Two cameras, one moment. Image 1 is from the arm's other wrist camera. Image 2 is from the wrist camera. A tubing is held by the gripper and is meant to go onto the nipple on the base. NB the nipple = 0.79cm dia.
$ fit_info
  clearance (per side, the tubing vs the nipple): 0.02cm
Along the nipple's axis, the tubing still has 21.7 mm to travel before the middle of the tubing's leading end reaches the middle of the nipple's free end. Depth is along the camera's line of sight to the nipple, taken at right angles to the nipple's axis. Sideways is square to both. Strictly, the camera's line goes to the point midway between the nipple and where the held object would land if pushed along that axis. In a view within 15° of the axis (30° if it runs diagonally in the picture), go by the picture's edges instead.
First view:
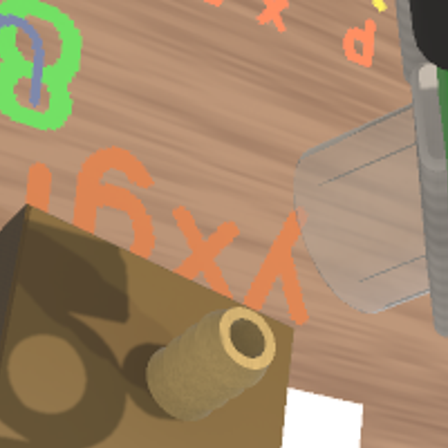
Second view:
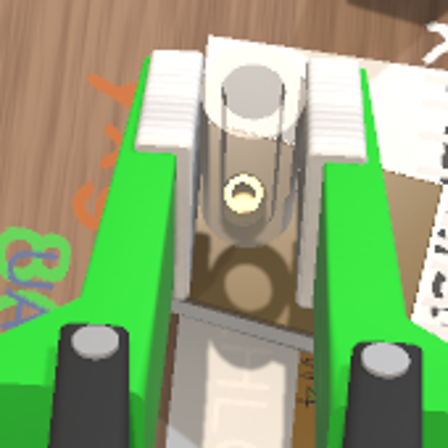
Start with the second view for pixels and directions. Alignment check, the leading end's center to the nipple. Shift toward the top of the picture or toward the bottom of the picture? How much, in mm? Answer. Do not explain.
Up, 4.8 mm
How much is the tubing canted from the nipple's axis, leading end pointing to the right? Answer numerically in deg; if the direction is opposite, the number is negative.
-1
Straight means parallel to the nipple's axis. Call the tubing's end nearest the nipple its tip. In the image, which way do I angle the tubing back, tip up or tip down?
Tip up
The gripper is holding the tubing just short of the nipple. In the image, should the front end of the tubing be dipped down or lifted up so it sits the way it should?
up
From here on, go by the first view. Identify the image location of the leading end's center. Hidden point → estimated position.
(342, 232)
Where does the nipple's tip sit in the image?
(247, 338)
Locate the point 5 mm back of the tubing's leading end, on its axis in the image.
(394, 211)
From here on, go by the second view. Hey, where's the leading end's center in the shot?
(247, 205)
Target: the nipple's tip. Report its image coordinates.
(243, 193)
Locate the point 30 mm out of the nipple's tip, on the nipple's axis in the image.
(246, 165)
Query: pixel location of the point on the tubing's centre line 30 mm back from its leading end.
(252, 106)
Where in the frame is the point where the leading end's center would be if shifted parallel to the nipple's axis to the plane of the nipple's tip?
(245, 222)
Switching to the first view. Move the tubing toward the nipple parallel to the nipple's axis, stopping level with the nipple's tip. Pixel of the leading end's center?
(203, 333)
